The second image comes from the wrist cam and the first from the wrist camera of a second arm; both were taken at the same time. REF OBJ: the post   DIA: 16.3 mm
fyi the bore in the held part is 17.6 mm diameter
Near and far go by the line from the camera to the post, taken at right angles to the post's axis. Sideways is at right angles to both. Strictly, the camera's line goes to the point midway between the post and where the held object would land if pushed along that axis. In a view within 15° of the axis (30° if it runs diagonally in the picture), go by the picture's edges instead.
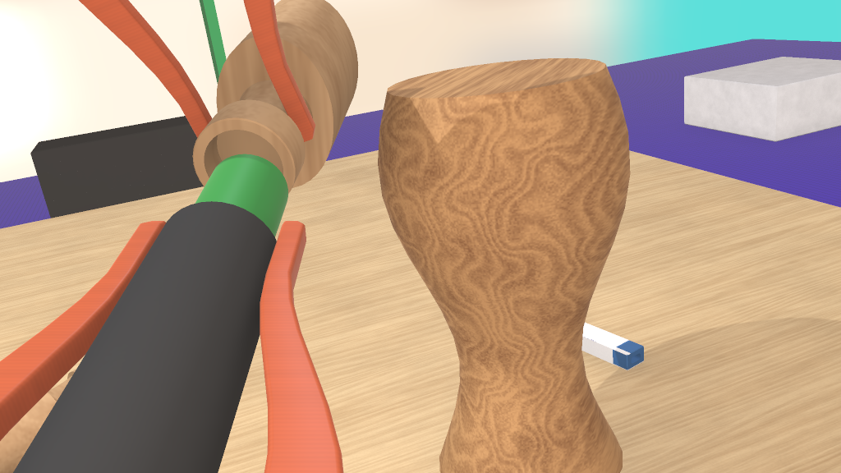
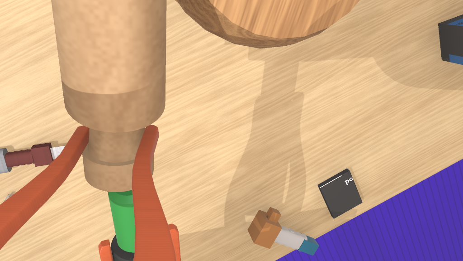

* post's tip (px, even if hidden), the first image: [251, 185]
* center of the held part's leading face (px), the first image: [243, 166]
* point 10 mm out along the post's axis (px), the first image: [260, 165]
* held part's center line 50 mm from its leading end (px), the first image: [295, 84]
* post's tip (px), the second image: [130, 184]
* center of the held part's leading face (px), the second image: [119, 171]
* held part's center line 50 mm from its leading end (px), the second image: [111, 27]
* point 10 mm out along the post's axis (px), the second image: [127, 161]
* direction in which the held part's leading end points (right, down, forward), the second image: [-0.09, 0.86, 0.50]
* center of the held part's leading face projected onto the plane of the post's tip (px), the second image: [122, 188]
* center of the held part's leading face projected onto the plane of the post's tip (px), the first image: [236, 181]
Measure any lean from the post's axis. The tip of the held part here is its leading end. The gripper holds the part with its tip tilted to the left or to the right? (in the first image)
The tip is tilted to the left.
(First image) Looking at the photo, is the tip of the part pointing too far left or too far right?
It's pointing too far left.
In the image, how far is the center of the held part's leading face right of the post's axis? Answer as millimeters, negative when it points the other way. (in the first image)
-3.1
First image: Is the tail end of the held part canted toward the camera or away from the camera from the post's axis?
toward
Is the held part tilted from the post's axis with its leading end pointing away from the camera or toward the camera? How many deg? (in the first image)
away, 4.0 deg
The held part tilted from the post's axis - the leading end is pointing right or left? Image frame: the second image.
left
